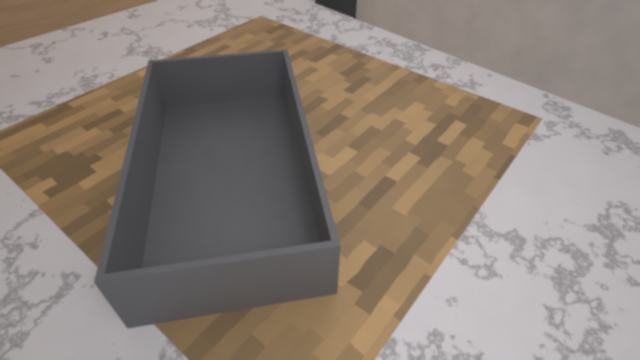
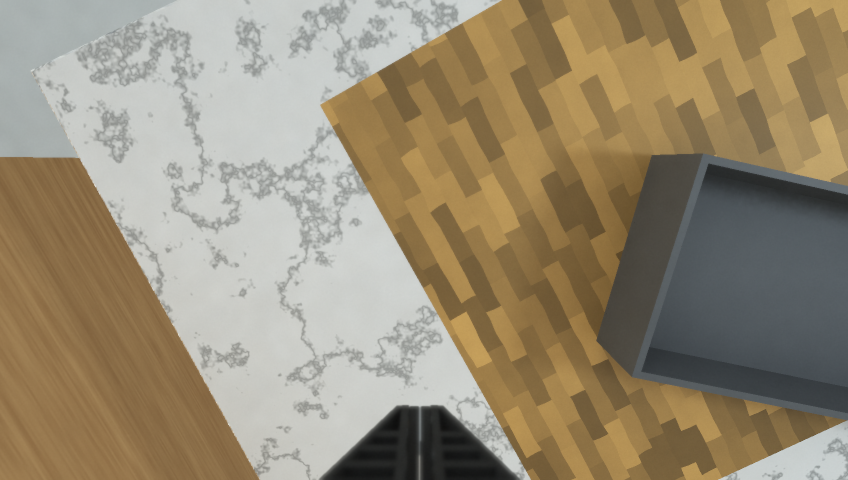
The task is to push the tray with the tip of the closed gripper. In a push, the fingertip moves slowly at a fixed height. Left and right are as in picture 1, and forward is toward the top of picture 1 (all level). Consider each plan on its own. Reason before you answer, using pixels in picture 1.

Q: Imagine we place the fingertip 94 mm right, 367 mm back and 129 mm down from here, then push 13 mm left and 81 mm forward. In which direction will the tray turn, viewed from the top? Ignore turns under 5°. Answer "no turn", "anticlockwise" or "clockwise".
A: Center of mass: [227, 164]
Path: [216, 348] to [220, 209]
The line of the push goes through the center of mass.
That leaves almost no lever to turn it.
Answer: no turn

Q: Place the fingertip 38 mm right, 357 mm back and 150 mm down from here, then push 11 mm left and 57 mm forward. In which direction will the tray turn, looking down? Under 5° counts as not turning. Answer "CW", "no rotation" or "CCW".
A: Center of mass: [227, 164]
Path: [112, 346] to [129, 250]
Looking along the push, its line passes 58 mm left of the center of mass.
Pushing on the left turns it clockwise.
Answer: CW

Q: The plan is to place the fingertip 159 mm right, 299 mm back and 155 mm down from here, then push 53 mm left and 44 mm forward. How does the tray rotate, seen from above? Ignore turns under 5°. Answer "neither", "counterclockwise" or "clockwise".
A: Center of mass: [227, 164]
Path: [353, 256] to [271, 201]
Looking along the push, its line passes 4 mm left of the center of mass.
The fingertip meets that side 50° from head-on, so it slides along it, and the force ends up left of the center of mass.
That turns it clockwise.
Answer: clockwise
